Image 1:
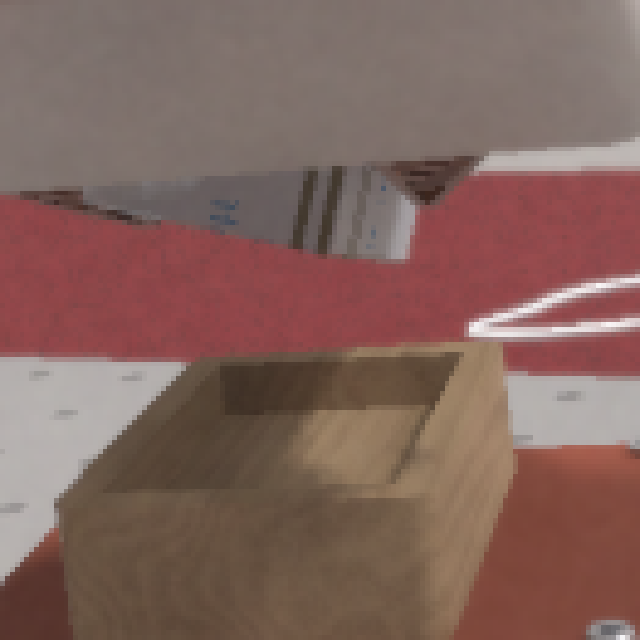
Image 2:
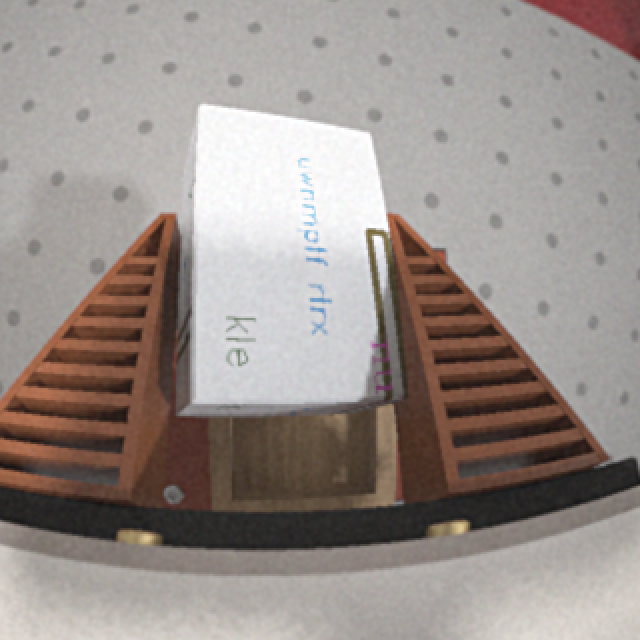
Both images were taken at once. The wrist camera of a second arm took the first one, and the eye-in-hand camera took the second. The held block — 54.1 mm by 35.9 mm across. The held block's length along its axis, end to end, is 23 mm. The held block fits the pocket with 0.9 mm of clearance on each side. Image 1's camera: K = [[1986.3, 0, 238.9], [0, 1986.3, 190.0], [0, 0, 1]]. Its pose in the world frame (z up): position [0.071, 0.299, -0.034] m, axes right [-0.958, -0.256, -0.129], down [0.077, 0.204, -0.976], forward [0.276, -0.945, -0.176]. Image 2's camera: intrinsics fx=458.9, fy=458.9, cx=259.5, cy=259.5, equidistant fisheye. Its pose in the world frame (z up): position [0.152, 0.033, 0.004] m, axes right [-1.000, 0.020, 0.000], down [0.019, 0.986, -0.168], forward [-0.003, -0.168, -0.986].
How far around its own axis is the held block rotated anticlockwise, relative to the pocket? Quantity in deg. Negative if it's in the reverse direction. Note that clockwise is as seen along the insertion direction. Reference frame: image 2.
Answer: -1
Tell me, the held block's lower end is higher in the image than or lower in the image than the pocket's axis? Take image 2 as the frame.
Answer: Higher
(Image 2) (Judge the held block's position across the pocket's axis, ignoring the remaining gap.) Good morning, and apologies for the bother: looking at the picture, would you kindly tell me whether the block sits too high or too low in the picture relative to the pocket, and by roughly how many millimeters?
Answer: Too high, by 25.5 mm
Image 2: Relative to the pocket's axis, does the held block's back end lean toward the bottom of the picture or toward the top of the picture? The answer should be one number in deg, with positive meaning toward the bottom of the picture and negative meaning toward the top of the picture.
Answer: -15
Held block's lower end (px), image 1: (254, 235)
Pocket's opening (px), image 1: (296, 417)
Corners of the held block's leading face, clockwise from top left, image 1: (85, 204), (196, 217), (401, 262), (327, 256)
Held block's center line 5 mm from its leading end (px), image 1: (261, 201)
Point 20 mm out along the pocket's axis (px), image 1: (278, 274)
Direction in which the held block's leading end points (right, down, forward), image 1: [-0.20, 0.98, 0.01]
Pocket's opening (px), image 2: (304, 395)
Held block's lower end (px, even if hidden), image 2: (263, 287)
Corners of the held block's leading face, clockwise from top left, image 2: (186, 173), (326, 191), (348, 411), (178, 413)
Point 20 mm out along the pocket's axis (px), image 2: (313, 407)
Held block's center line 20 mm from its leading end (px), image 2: (295, 246)
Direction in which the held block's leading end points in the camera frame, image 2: [-0.27, 0.40, 0.88]
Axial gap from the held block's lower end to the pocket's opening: 20.2 mm
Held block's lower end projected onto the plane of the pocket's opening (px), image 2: (262, 295)
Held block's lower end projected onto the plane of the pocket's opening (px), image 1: (271, 366)
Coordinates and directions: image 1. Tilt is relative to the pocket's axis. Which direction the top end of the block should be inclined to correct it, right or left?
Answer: It should be inclined to the left.
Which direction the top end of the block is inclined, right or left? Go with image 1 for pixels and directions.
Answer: It is inclined to the right.
